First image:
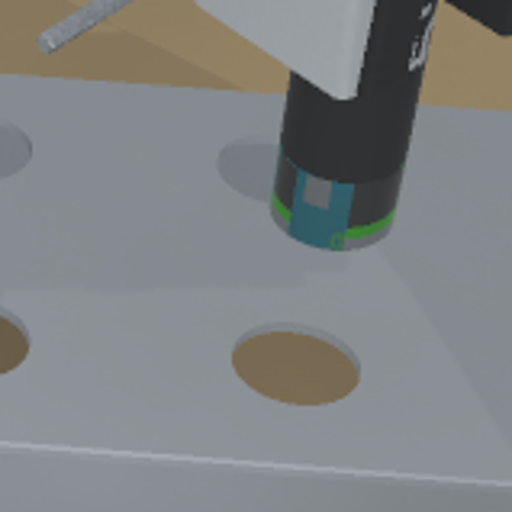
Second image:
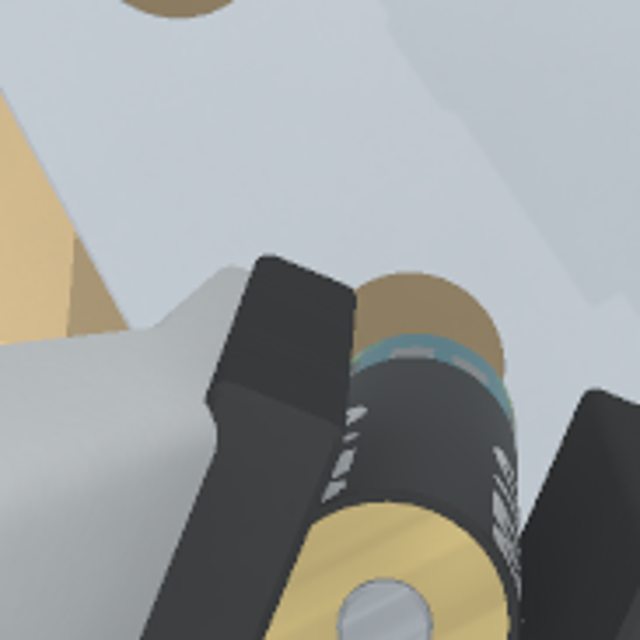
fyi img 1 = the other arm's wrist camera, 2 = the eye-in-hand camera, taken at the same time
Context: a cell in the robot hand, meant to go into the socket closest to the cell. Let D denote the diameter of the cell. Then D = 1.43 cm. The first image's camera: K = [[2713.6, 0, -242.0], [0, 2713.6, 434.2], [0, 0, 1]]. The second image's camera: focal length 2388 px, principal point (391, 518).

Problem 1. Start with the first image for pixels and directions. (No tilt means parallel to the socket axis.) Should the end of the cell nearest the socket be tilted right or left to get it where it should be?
left
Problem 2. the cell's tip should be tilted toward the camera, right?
yes
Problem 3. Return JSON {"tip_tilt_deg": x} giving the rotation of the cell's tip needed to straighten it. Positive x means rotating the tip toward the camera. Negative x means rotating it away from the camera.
{"tip_tilt_deg": 2}
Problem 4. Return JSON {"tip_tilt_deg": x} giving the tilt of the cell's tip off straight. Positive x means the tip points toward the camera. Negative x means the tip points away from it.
{"tip_tilt_deg": -2}
